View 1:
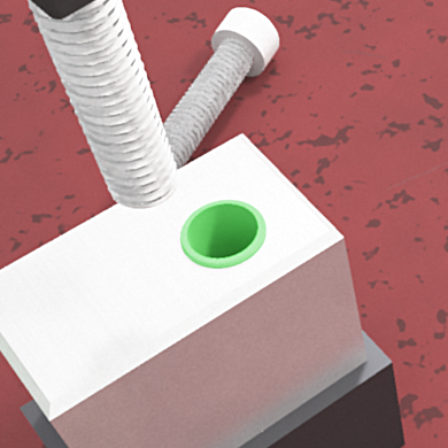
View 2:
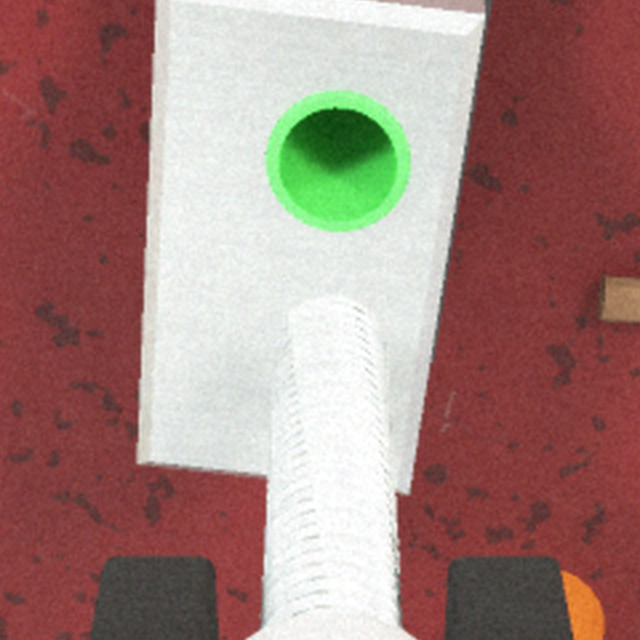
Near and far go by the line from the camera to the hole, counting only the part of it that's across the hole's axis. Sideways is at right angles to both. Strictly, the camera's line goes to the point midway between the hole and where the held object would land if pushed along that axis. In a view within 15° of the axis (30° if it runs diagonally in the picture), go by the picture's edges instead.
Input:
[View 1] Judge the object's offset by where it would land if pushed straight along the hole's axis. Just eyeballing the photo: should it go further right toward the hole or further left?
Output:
It should go further right.
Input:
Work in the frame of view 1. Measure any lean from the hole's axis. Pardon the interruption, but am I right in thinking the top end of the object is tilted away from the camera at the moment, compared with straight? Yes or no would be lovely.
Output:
No
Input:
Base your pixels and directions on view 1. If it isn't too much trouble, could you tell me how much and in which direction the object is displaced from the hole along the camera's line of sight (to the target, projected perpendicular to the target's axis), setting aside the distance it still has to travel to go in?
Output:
4 mm toward the camera
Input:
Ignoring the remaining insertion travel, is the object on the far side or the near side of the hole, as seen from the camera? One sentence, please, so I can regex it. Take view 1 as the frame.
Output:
It is on the near side.
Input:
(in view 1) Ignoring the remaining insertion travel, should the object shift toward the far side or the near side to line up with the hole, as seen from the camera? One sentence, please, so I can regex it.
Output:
It should shift toward the far side.
